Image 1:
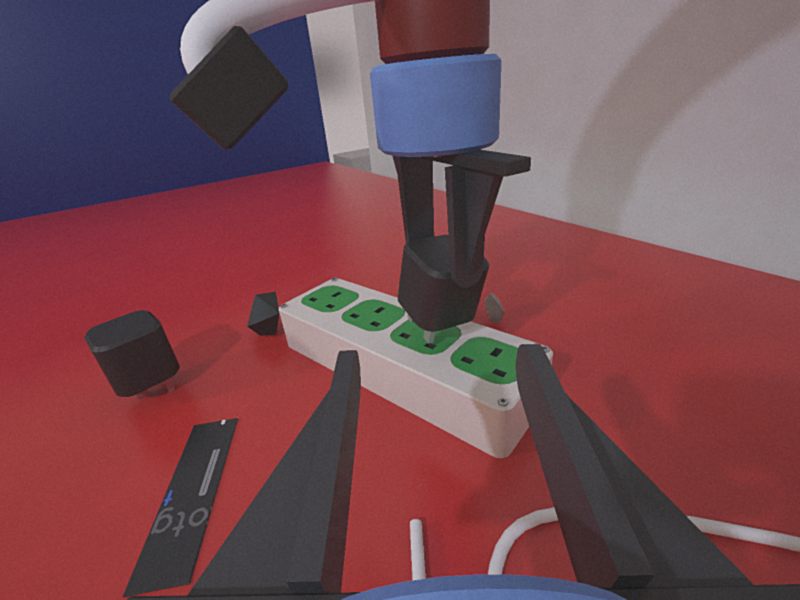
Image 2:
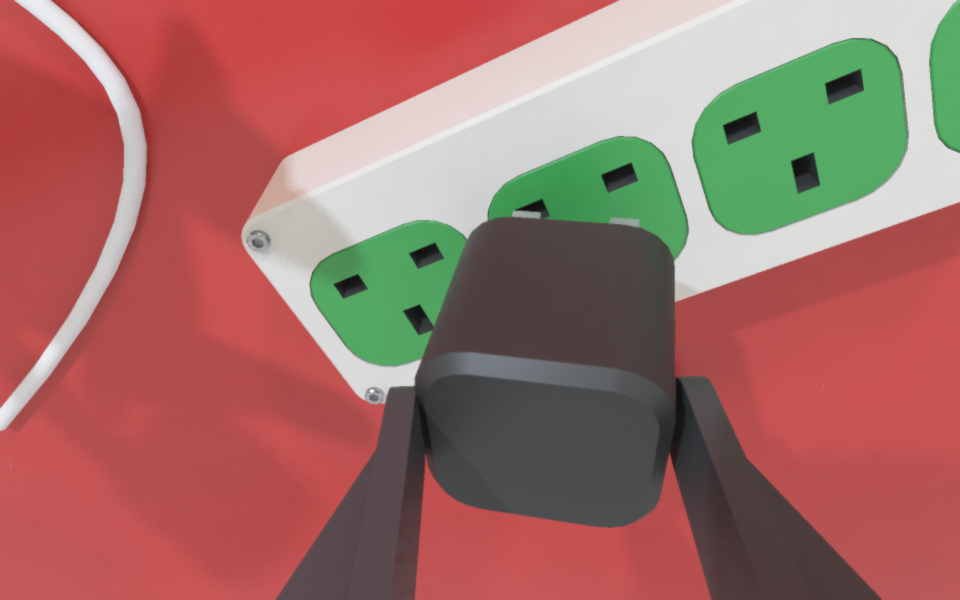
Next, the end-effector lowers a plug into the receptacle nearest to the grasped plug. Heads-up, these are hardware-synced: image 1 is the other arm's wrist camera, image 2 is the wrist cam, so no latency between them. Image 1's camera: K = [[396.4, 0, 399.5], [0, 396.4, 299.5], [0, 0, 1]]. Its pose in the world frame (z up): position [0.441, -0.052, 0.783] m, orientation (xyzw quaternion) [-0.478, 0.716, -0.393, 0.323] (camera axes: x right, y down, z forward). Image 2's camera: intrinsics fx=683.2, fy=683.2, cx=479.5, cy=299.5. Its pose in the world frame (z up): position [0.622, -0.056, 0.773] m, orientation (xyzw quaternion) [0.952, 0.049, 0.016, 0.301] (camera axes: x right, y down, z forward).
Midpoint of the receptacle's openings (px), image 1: (425, 333)
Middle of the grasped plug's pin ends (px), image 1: (431, 326)
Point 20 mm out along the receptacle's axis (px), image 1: (423, 309)
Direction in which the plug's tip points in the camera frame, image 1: [-0.10, 0.79, 0.60]
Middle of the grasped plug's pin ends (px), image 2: (573, 254)
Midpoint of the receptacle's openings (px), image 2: (588, 227)
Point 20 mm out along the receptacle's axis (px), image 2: (600, 272)
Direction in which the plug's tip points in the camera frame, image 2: [0.21, -0.65, 0.73]
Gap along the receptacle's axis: 0.74 cm
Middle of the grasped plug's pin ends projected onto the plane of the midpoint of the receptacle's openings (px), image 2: (570, 238)
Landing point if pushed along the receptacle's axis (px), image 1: (432, 335)
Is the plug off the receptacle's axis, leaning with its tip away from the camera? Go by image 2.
No
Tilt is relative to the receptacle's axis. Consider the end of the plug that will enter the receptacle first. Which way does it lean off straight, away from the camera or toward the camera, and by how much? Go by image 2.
Toward the camera, 3°
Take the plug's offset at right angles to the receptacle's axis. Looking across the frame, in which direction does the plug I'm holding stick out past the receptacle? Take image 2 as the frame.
To the left.
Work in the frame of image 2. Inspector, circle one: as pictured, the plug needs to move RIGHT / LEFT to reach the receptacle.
Right
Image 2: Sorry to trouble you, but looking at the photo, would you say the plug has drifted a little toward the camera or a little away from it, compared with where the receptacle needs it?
away
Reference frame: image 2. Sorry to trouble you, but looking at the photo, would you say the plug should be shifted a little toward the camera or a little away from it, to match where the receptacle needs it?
toward
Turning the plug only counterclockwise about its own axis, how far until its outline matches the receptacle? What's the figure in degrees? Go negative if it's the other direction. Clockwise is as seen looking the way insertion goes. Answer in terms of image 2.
22
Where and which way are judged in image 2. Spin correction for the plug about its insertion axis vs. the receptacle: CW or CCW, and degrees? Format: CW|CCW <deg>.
CCW 22
